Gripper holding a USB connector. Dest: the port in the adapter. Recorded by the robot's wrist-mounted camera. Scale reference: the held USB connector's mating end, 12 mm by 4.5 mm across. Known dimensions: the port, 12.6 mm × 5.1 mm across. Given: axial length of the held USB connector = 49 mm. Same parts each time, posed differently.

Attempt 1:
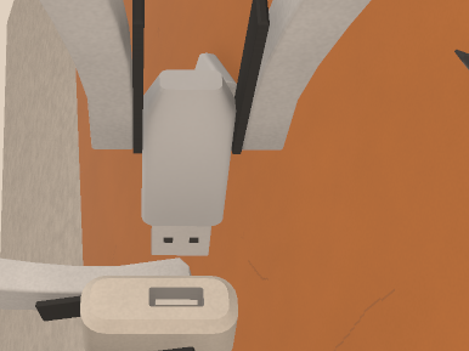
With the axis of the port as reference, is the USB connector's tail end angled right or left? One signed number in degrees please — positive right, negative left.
0

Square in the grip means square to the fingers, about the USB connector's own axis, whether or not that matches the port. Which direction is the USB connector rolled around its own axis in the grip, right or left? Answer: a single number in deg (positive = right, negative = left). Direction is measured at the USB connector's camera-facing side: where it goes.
0

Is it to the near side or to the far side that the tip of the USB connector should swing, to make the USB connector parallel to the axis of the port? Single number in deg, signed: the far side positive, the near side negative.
0

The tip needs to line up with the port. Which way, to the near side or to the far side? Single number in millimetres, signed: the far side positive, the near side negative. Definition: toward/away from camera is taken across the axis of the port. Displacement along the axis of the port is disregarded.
0.0
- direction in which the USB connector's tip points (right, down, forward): [-0.01, 0.70, 0.72]

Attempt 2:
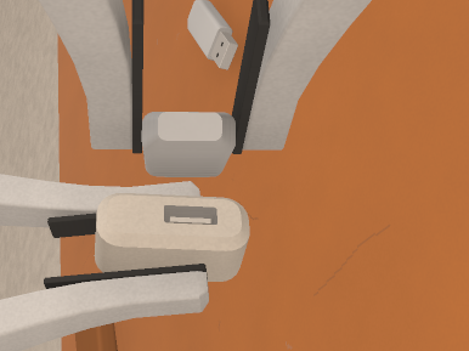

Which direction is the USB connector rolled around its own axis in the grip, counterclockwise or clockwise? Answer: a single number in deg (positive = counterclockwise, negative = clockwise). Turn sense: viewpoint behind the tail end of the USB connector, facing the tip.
-1

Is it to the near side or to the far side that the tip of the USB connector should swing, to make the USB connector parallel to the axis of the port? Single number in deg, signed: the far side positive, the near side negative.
-31

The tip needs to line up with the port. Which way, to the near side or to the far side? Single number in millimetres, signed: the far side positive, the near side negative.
-1.5
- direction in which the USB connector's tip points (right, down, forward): [0.02, 0.20, 0.98]

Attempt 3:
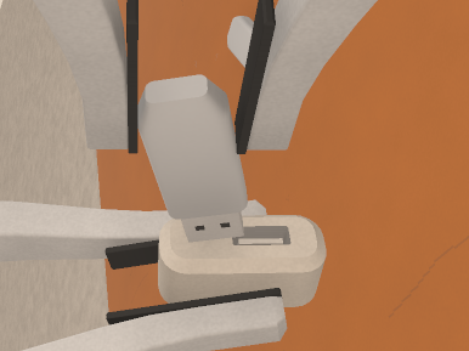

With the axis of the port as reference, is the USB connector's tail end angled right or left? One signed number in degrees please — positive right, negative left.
-11

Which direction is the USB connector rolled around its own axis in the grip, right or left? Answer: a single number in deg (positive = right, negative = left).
1

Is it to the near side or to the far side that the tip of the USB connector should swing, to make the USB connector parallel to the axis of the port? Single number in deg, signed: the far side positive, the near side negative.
-9

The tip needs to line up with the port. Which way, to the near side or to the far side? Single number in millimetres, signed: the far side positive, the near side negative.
2.3
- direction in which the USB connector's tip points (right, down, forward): [0.20, 0.60, 0.78]
